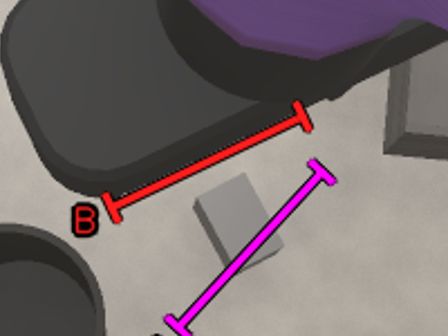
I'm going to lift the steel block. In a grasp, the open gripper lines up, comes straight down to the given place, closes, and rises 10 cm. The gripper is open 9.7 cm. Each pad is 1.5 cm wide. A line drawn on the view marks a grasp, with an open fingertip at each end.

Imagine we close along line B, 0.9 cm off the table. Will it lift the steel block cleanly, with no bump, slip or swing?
No
